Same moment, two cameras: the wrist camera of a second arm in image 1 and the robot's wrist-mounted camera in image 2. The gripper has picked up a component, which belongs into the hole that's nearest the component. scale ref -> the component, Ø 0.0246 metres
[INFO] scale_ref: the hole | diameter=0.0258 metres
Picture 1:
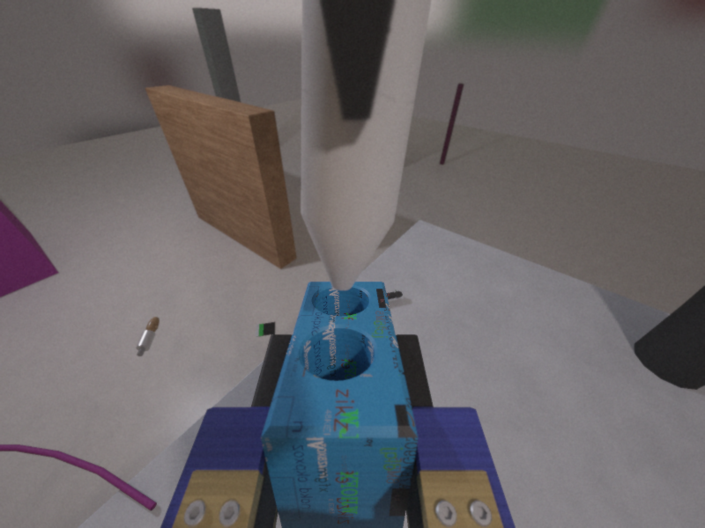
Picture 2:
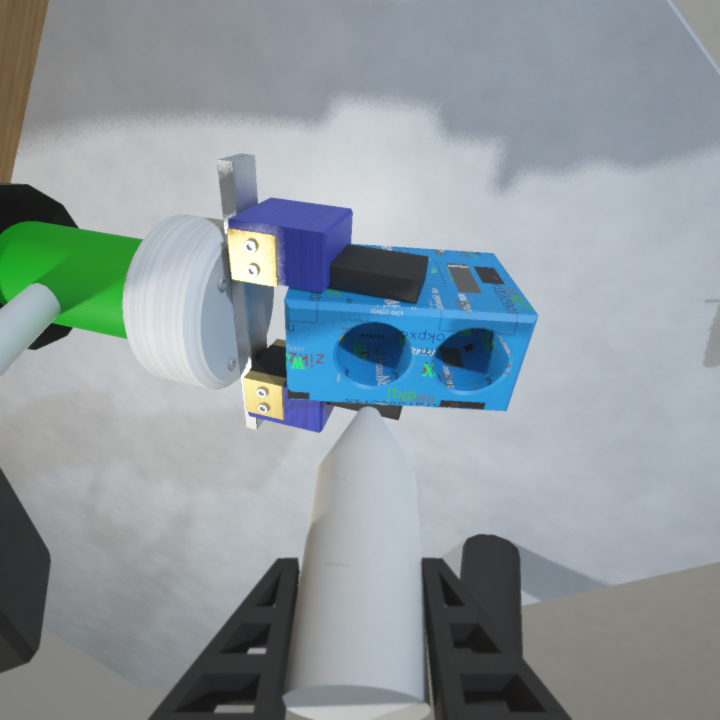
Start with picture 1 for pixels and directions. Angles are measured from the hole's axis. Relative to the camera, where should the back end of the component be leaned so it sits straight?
Away from the camera
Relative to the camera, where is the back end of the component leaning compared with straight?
Toward the camera
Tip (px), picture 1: (341, 284)
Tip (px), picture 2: (368, 414)
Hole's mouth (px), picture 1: (338, 349)
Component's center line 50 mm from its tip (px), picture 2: (360, 600)
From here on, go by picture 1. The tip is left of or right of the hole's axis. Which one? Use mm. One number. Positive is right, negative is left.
2
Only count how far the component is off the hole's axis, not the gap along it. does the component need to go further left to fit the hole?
yes
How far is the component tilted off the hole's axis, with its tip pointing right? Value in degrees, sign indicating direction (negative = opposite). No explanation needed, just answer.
-5
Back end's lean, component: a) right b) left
a
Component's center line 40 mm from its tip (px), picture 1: (354, 141)
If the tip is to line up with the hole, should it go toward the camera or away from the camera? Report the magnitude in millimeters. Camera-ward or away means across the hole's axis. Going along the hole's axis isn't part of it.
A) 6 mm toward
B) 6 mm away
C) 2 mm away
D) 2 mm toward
C
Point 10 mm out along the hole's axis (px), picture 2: (374, 374)
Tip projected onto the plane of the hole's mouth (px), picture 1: (343, 353)
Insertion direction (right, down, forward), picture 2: [0.01, -0.56, 0.83]
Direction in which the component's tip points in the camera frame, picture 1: [-0.09, 0.89, 0.45]
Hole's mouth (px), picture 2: (374, 357)
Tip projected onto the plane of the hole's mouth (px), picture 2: (367, 361)
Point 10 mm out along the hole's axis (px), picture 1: (337, 326)
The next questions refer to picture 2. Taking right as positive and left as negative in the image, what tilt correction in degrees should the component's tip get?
-2°
